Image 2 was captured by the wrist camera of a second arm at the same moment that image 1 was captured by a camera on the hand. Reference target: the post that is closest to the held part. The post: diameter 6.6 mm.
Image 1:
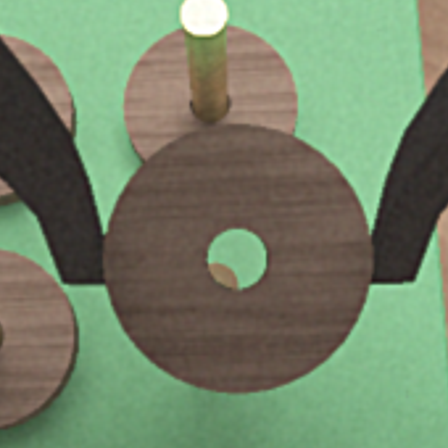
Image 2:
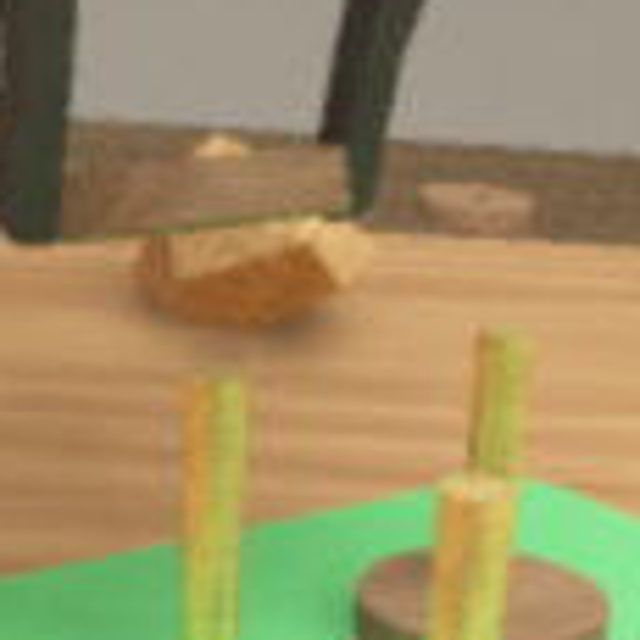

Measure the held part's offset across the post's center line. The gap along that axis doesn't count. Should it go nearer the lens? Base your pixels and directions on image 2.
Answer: No
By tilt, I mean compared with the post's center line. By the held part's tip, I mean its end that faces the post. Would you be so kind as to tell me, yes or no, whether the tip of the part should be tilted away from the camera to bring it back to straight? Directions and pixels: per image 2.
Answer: Yes
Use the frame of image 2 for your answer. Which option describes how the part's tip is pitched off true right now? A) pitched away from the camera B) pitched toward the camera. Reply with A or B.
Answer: B
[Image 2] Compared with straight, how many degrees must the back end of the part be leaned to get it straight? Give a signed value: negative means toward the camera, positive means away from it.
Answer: -12°
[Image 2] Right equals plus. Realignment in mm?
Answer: 2.6 mm
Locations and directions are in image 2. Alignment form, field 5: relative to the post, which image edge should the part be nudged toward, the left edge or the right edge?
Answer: Right edge
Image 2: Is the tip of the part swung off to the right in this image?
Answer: Yes.
